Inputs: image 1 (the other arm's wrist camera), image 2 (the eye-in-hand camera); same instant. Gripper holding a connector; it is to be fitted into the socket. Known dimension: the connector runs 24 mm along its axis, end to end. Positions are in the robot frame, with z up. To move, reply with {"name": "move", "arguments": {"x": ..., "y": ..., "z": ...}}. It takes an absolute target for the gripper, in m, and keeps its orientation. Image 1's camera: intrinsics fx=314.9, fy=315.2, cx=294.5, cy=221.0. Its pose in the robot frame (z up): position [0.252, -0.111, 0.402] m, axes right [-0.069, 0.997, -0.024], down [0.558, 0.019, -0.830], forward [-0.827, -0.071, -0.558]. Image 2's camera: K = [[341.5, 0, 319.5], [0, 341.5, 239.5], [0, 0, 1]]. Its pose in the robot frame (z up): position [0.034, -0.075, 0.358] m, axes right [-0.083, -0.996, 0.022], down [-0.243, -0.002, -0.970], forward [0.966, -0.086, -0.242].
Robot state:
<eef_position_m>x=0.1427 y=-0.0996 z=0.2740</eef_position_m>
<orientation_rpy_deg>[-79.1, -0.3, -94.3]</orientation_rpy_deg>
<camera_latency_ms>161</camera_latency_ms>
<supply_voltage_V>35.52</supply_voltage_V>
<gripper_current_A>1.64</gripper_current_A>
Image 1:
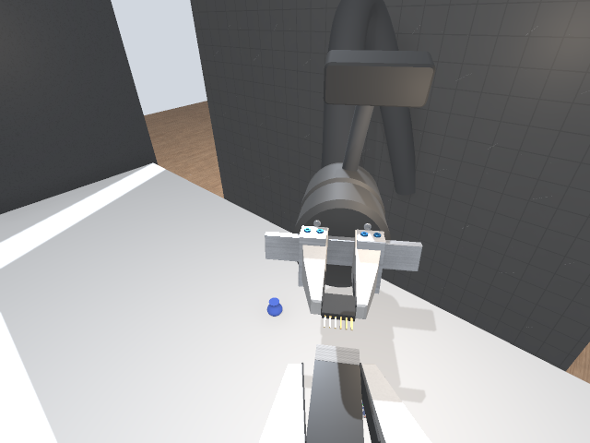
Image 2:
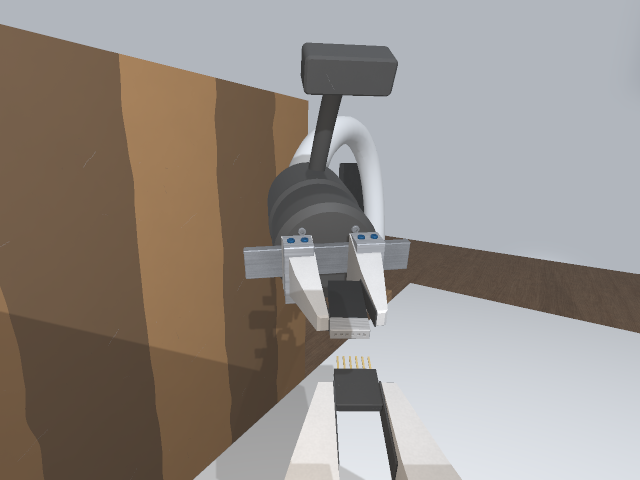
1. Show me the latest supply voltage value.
35.52 V
